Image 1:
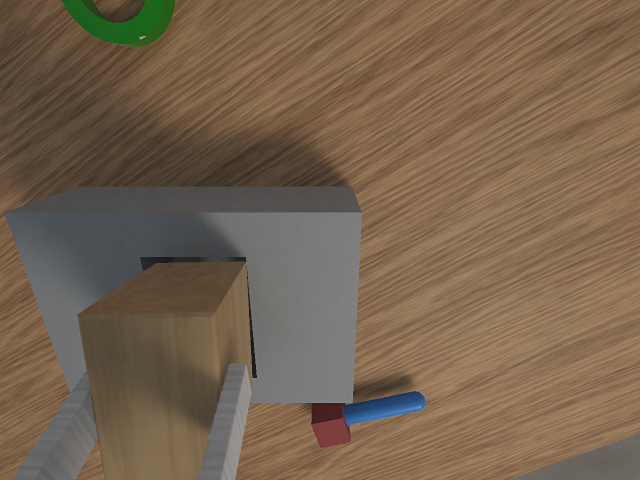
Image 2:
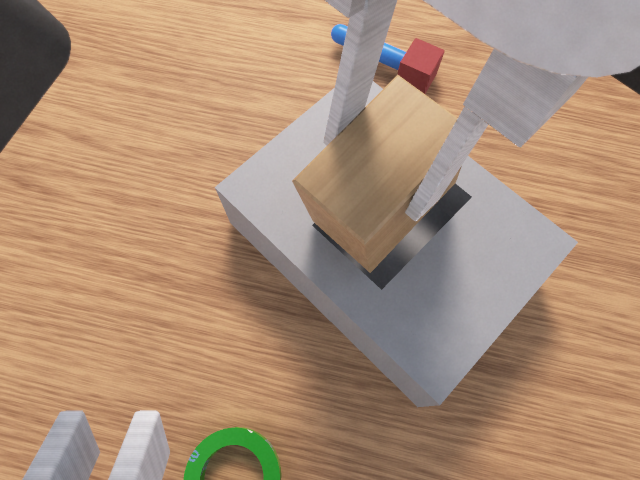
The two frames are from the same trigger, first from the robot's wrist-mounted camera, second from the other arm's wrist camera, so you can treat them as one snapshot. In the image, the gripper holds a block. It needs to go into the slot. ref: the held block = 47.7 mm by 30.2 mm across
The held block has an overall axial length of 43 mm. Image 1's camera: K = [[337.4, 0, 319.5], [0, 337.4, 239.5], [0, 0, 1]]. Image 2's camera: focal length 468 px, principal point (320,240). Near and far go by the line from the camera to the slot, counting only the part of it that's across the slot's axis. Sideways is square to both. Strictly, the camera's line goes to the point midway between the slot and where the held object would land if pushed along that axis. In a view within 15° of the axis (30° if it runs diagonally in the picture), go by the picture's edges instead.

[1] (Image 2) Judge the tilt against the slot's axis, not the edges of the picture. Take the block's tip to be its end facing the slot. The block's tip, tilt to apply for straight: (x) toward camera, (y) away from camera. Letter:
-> x
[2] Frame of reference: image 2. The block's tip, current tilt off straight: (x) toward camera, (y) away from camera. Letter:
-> y
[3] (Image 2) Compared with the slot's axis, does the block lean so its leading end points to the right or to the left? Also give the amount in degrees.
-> 6° right
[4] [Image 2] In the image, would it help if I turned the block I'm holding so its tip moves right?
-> No
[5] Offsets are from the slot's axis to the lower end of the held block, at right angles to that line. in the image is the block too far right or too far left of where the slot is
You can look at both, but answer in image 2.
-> too far left
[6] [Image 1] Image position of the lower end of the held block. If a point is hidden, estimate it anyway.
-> (207,325)
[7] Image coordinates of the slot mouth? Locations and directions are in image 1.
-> (203,322)
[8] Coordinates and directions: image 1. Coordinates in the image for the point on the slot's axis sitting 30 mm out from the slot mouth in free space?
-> (170,383)
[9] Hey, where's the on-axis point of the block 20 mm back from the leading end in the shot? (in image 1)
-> (188,356)
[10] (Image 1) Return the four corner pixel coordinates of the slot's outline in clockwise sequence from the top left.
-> (139,256), (245,256), (256,377), (166,377)
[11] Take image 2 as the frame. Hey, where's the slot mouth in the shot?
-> (393,210)
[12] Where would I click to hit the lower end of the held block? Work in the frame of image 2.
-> (383,202)
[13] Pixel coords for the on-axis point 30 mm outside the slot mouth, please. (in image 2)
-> (406,174)
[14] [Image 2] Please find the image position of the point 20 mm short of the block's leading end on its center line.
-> (382,183)
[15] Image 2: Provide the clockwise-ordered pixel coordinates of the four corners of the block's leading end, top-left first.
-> (396,139), (452,183), (370,270), (316,221)
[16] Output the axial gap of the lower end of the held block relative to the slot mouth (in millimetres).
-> 5.7
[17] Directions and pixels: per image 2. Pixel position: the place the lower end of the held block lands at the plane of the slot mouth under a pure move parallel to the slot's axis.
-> (381,209)
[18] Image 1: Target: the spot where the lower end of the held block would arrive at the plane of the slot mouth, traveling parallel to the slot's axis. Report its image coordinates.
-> (212,316)
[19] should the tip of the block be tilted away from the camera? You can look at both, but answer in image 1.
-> no
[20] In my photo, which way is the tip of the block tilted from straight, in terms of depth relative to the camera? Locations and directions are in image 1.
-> Away from the camera
